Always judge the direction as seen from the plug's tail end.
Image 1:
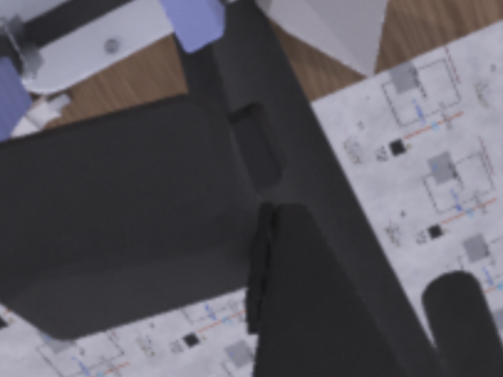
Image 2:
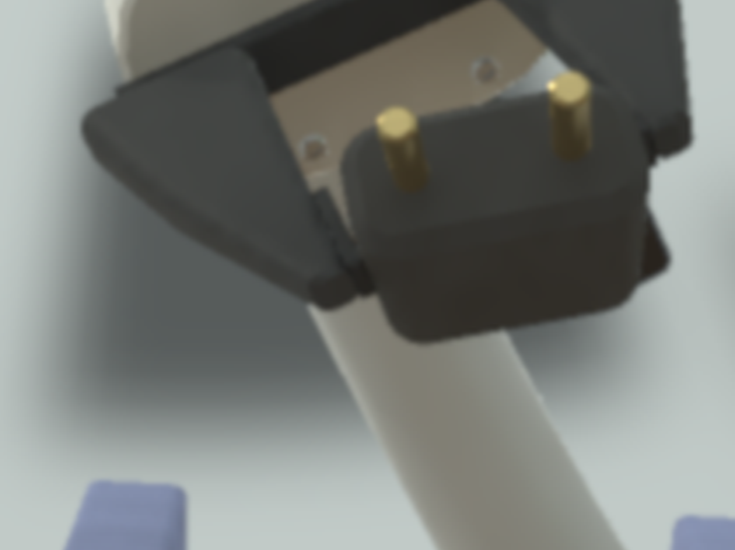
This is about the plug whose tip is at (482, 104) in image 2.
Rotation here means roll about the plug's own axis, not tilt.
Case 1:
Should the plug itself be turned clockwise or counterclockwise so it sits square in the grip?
clockwise
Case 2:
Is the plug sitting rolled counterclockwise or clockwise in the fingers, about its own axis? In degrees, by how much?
counterclockwise, 14 degrees
